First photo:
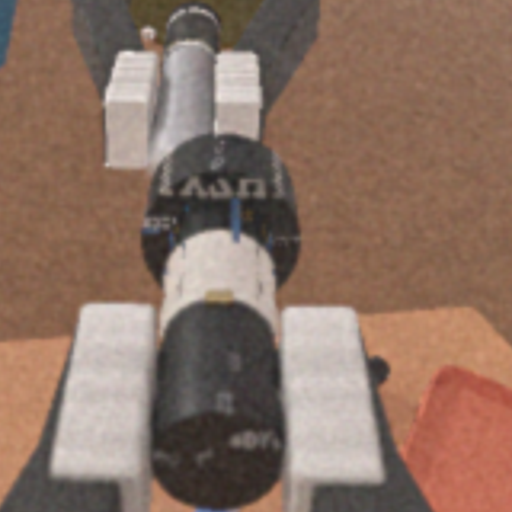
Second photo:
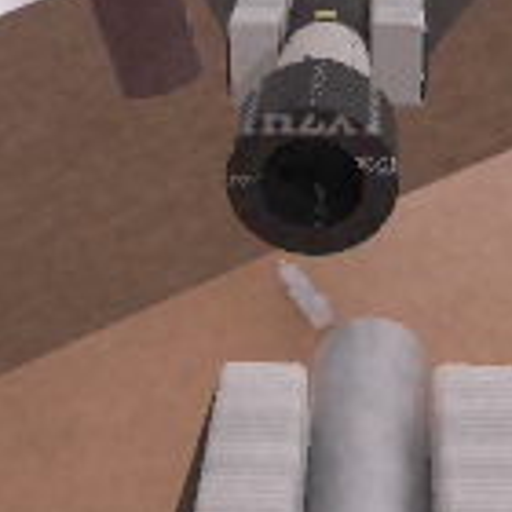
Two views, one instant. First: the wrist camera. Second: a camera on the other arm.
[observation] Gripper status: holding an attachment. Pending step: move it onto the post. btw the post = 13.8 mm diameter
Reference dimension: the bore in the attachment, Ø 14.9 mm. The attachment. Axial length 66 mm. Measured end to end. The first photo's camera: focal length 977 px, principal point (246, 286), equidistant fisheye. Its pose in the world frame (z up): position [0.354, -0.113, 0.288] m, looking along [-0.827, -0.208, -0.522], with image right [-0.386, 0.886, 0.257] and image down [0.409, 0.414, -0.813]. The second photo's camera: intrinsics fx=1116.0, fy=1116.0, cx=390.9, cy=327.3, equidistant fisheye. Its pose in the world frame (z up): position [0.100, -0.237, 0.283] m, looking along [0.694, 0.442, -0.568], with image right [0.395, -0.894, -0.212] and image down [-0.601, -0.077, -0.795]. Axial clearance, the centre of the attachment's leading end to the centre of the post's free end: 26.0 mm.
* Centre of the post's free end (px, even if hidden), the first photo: (178, 182)
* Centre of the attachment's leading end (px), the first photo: (221, 199)
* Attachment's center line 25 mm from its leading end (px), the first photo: (220, 275)
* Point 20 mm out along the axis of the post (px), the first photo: (173, 234)
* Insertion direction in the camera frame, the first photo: [-0.02, -0.56, 0.83]
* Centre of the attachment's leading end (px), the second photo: (311, 184)
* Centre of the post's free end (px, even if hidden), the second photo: (369, 353)
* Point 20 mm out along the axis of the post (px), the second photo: (370, 271)
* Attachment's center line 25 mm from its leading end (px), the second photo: (320, 106)
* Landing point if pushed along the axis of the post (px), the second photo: (300, 281)
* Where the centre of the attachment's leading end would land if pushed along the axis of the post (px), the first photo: (222, 133)
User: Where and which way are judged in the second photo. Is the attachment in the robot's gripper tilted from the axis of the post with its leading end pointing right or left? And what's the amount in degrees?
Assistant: 0 degrees
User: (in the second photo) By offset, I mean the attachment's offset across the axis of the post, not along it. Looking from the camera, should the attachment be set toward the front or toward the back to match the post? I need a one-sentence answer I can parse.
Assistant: It should be set toward the back.
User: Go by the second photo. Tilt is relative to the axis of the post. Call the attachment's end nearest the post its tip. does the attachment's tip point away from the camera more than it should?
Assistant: yes
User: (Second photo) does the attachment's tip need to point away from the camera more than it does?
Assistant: no
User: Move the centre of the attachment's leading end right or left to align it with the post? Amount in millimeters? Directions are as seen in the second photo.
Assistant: Right, 9 mm
